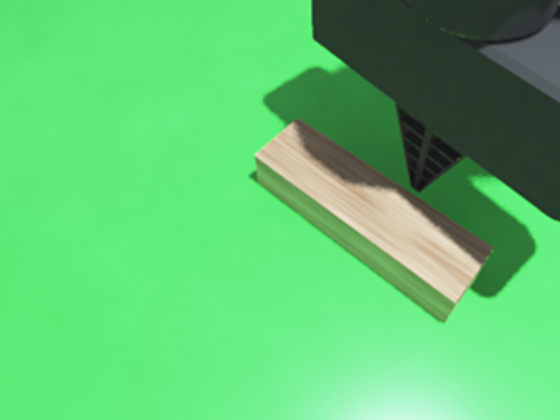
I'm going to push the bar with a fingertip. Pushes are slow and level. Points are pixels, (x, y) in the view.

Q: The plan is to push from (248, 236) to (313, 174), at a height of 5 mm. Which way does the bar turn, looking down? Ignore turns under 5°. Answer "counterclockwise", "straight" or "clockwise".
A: clockwise
